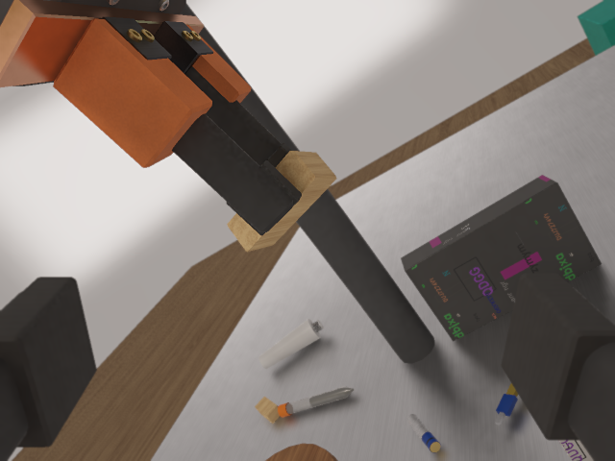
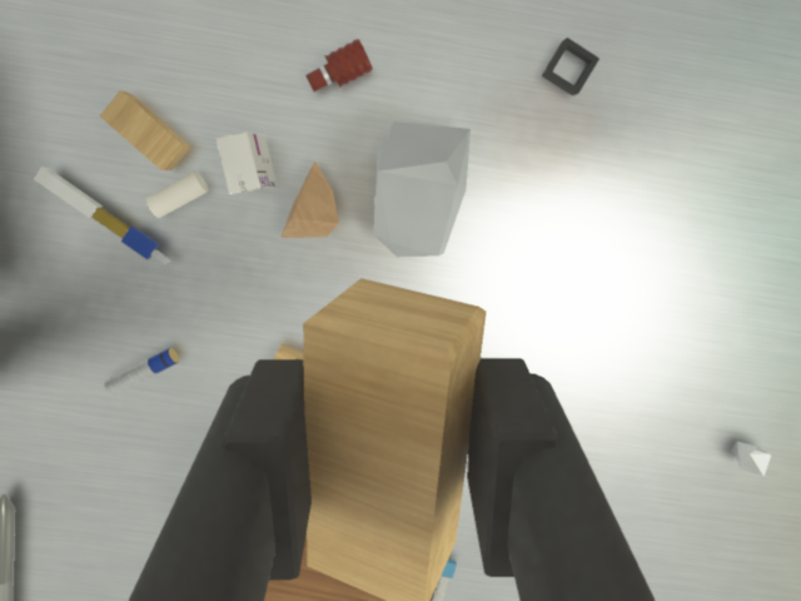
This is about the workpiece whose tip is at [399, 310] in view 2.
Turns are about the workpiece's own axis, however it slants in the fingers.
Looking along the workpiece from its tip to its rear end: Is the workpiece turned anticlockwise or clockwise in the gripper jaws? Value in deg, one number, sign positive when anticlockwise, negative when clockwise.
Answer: -24
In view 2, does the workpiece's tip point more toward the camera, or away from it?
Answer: Toward
